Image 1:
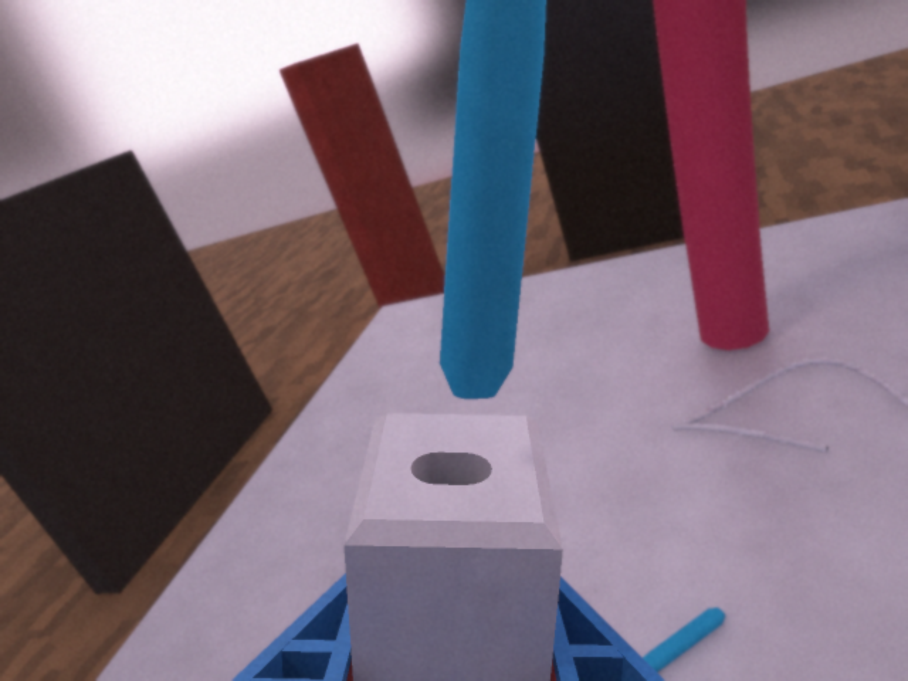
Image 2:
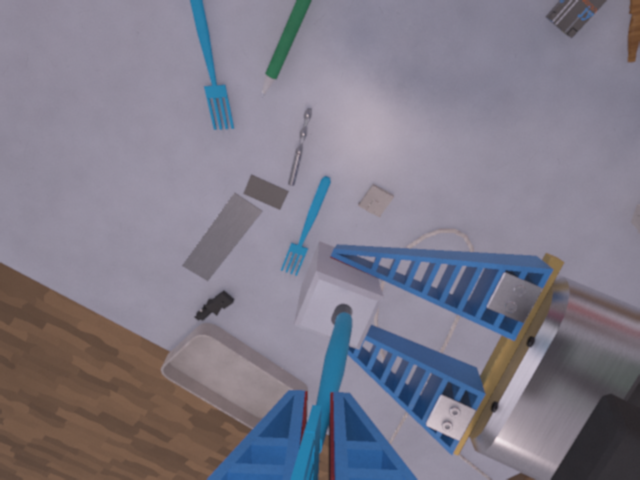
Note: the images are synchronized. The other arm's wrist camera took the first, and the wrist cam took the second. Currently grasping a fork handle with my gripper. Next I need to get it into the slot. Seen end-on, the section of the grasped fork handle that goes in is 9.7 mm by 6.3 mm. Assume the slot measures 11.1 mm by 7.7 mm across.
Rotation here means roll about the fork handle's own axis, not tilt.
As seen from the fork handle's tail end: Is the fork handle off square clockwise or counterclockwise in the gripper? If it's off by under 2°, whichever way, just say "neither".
neither
